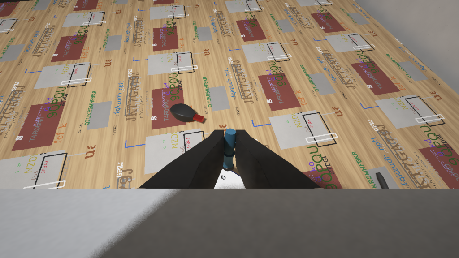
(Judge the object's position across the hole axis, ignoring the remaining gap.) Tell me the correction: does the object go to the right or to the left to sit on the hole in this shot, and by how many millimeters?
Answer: To the left, 3 millimeters
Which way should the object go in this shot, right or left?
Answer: It should go left.
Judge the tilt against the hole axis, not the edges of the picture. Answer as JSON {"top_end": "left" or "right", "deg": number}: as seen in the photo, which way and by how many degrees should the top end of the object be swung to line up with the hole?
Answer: {"top_end": "left", "deg": 1.6}
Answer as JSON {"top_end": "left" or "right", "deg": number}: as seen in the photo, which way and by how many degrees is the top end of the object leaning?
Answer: {"top_end": "right", "deg": 1.6}
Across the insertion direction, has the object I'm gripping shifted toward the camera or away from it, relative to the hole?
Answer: It has shifted toward the camera.
